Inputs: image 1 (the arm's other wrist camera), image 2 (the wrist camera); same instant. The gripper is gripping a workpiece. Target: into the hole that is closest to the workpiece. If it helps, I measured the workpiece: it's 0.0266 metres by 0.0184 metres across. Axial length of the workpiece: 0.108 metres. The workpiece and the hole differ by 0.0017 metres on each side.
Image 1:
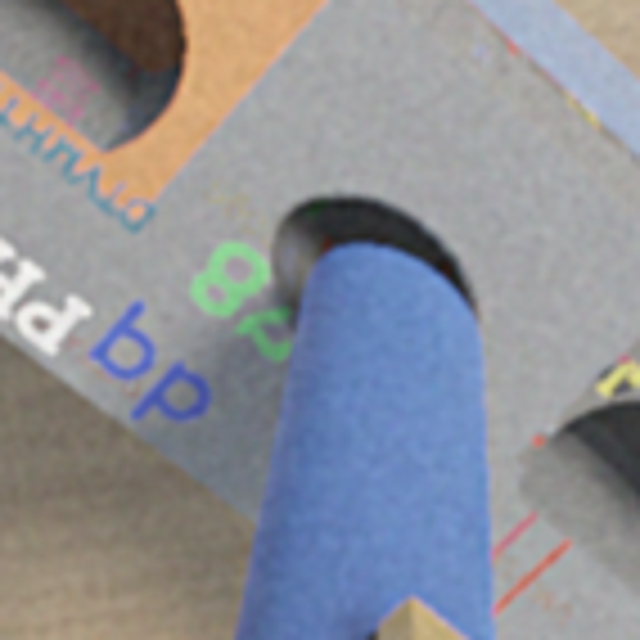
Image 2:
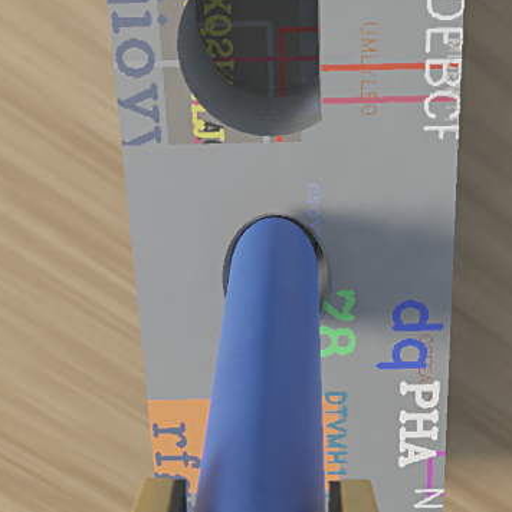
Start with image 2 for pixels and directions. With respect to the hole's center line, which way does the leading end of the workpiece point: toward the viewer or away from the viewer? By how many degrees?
0 degrees

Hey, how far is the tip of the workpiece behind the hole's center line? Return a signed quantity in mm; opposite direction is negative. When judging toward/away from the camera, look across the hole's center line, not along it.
-4

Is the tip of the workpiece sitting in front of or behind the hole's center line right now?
In front

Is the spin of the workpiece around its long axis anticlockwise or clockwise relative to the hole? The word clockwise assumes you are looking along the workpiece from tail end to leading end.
Clockwise
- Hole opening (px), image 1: (371, 290)
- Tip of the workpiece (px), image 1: (394, 327)
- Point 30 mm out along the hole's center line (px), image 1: (360, 387)
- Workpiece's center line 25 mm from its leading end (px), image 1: (388, 413)
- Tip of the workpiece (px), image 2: (274, 276)
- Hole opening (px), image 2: (277, 281)
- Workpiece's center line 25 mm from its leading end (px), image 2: (271, 331)
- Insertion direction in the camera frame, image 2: [0.00, -0.43, 0.90]
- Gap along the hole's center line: 7 mm
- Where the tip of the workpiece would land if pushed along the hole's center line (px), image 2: (275, 264)
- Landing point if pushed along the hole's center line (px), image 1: (396, 307)
